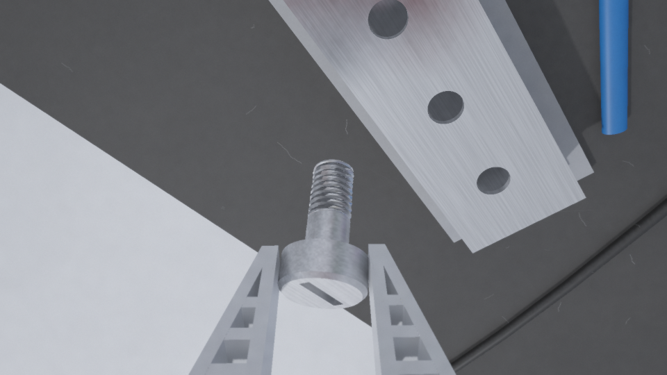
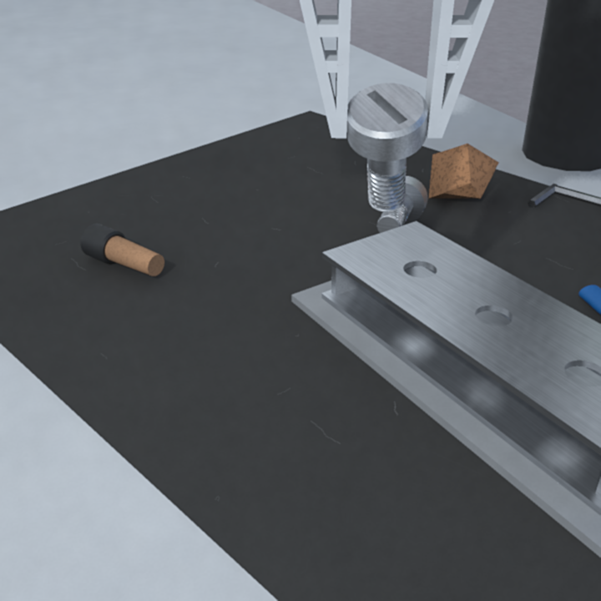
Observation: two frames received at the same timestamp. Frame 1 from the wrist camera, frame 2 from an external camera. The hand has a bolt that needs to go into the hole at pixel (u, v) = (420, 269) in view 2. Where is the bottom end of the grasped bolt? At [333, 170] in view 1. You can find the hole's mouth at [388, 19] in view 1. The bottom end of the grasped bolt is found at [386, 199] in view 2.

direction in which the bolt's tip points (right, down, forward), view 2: [0.10, 0.56, 0.82]

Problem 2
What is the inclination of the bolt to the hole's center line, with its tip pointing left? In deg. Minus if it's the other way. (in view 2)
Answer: -2

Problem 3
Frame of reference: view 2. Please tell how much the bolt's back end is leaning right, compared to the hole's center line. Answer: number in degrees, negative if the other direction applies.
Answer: -2
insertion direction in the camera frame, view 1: [-0.01, -0.57, 0.82]

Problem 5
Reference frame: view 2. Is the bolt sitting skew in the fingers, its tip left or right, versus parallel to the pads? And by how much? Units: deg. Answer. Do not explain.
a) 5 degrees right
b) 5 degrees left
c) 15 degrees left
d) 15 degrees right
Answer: a
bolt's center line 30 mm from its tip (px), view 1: [324, 265]
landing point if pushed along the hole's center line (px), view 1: [333, 104]
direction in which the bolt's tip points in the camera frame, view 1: [0.08, -0.84, 0.54]

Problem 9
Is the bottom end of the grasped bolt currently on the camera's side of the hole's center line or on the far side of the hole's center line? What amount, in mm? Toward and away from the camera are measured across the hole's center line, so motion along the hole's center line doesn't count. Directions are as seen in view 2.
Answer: camera's side, 32.2 mm

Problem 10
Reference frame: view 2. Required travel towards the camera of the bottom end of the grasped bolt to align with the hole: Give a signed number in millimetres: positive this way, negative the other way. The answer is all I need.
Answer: -32.2
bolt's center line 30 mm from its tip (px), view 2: [386, 128]

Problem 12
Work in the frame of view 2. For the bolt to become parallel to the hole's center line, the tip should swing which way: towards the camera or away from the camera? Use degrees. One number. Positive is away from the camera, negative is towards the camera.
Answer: -23

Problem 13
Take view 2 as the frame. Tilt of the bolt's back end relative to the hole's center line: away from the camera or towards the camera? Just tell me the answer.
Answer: towards
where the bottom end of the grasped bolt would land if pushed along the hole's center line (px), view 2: [378, 311]
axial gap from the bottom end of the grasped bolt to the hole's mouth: 43.5 mm
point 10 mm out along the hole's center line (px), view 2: [422, 246]
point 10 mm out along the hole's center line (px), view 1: [391, 29]
